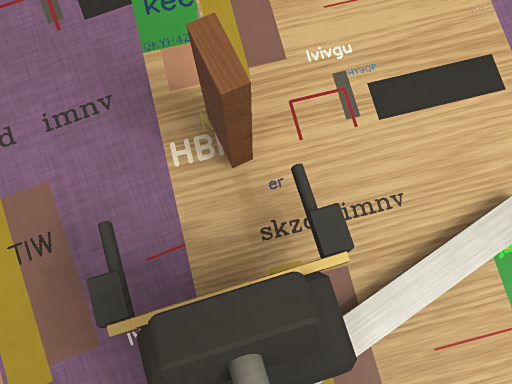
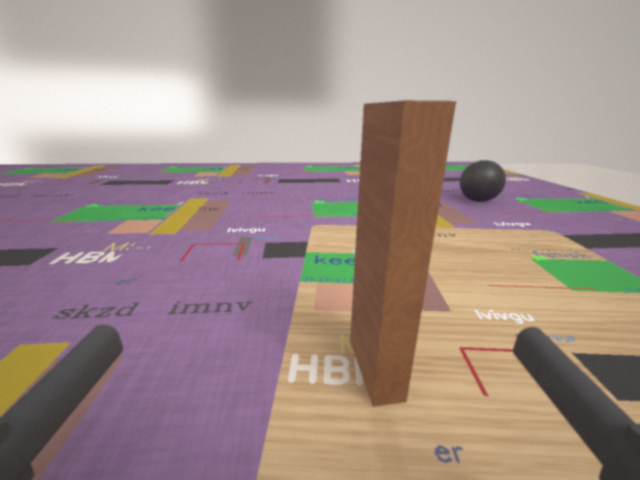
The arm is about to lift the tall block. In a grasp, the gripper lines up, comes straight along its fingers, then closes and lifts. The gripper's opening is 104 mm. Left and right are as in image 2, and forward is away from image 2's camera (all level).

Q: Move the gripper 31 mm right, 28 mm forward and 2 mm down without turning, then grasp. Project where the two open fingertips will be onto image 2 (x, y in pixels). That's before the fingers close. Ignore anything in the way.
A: [259, 291] and [553, 292]

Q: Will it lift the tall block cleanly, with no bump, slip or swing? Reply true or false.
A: false

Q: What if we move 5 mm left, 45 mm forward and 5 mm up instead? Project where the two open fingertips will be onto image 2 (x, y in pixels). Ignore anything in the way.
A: [174, 251] and [438, 253]

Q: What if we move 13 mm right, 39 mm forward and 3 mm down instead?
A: [219, 276] and [487, 278]
